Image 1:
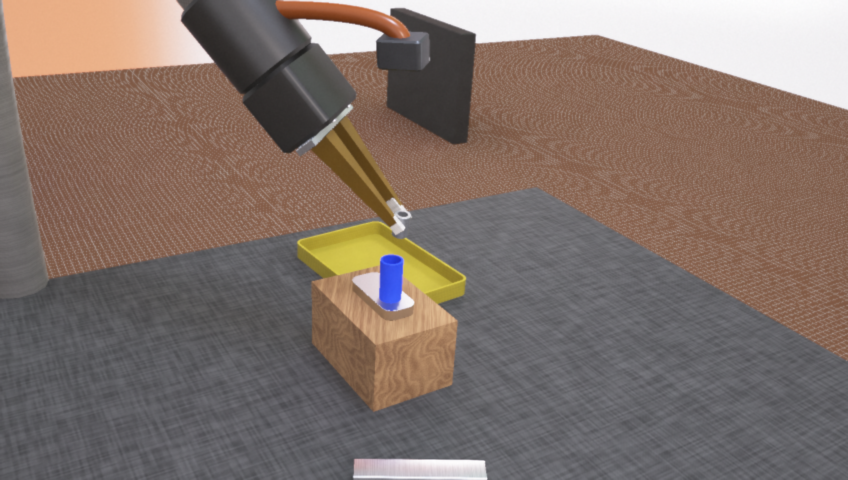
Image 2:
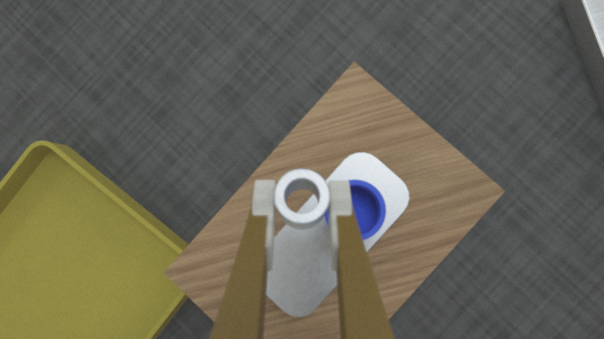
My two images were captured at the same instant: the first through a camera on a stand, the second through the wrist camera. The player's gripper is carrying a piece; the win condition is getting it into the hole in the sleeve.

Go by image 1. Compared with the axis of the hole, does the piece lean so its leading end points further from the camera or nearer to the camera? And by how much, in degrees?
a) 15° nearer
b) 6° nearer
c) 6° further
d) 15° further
c
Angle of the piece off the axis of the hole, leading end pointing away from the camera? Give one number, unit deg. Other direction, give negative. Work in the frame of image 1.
6
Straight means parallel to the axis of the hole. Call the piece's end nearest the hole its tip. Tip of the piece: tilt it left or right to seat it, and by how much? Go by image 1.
Right by 5°
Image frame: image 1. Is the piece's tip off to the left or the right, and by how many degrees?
The left, 5°
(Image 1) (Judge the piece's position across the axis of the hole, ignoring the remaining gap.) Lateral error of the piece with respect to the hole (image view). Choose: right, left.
Right
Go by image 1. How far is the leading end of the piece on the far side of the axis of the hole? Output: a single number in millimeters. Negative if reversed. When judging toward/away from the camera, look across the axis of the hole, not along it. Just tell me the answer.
14.5
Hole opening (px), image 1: (391, 259)
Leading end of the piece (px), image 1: (399, 234)
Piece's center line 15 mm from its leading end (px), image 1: (402, 219)
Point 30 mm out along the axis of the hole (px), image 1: (393, 227)
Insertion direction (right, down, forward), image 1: [-0.06, 0.90, 0.43]
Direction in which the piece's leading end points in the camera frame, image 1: [-0.15, 0.84, 0.52]
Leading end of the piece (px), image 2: (301, 205)
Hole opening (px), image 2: (355, 210)
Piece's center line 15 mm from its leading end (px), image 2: (301, 198)
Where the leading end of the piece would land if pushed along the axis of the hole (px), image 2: (306, 205)
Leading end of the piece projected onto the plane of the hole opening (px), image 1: (398, 252)
